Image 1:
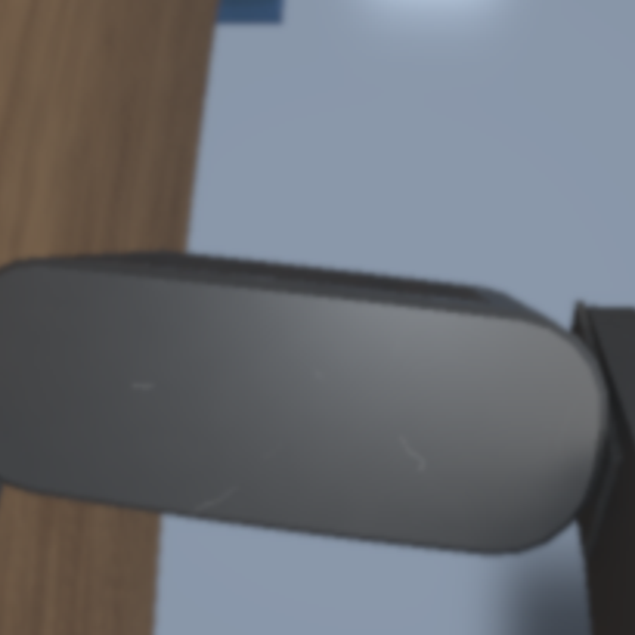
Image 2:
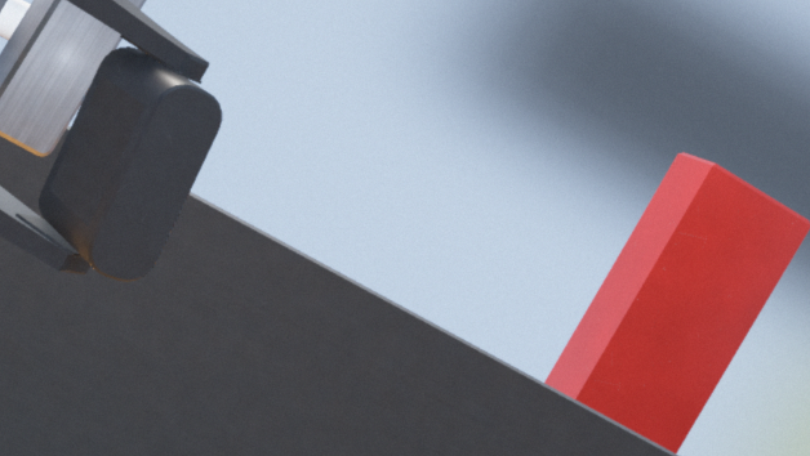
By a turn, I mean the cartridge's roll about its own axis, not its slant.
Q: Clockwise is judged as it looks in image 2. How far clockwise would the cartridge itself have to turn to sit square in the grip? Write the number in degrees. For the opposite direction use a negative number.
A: 5
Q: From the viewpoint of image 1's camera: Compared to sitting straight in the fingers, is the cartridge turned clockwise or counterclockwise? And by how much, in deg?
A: clockwise, 5 degrees
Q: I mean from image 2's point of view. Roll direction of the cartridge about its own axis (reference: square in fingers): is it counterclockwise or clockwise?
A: counterclockwise
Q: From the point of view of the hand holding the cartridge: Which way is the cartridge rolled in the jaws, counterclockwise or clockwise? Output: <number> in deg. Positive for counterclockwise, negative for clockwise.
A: -5
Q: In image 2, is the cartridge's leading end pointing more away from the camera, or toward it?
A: toward
